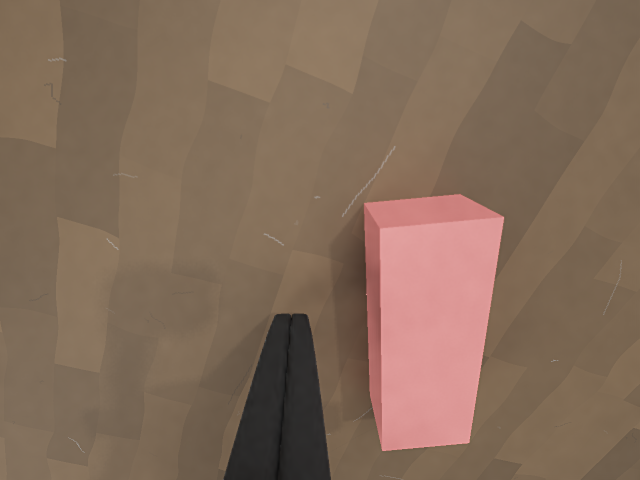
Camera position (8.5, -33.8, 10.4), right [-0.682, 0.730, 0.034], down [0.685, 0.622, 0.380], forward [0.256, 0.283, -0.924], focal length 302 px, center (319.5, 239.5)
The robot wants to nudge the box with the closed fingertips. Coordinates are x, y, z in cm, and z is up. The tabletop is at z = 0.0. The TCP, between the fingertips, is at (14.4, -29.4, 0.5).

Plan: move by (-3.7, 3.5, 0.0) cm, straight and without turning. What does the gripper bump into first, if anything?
The box

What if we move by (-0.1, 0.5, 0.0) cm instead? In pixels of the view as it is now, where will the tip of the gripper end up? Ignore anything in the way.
(302, 323)
